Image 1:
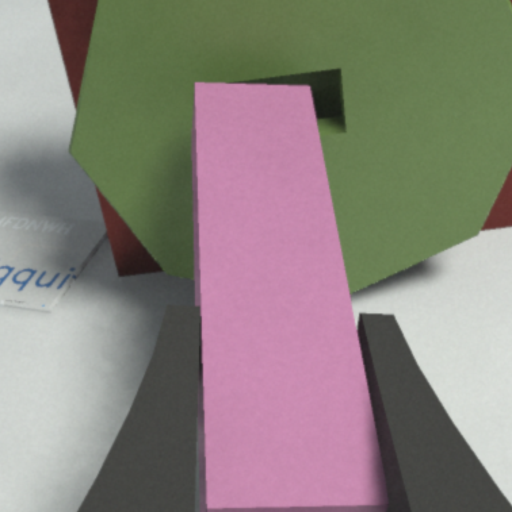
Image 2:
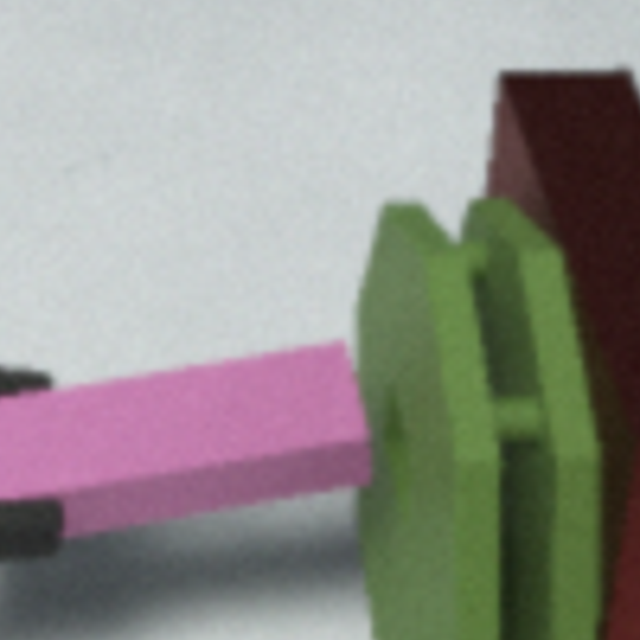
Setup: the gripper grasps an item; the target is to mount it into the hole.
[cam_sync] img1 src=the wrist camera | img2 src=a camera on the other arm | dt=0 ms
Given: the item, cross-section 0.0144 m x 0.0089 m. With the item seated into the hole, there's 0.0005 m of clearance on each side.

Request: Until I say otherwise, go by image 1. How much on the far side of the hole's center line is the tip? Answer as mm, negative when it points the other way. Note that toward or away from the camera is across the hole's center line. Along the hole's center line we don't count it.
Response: -2.2
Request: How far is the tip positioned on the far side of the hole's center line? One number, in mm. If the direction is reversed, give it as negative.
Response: -2.2
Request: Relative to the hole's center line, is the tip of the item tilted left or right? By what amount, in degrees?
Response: Left, 0.3 degrees
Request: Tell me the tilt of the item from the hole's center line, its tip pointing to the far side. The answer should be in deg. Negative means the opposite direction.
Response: -9.6
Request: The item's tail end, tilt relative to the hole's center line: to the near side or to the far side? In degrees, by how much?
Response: Far side, 9.6 degrees
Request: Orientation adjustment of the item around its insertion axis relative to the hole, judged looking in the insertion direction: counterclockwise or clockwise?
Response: counterclockwise
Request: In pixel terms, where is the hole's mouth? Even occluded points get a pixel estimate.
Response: (286, 108)
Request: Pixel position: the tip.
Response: (249, 112)
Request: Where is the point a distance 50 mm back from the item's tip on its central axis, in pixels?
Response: (286, 470)
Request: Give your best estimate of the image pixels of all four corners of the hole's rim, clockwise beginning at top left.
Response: (223, 83), (341, 67), (346, 132), (233, 147)
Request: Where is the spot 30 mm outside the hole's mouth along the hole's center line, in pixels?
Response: (307, 244)
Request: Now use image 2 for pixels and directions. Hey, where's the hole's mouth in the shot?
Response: (398, 452)
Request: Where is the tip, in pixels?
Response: (359, 411)
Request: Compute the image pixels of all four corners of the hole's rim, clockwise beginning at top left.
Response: (389, 376), (413, 463), (406, 530), (383, 441)
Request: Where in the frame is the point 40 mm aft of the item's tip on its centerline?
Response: (19, 469)
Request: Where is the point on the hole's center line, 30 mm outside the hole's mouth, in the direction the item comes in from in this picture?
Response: (138, 462)
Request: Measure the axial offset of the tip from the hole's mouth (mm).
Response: 3.9 mm
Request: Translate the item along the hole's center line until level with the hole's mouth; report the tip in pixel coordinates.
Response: (392, 409)
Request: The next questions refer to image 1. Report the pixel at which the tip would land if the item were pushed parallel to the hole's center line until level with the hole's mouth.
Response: (248, 98)
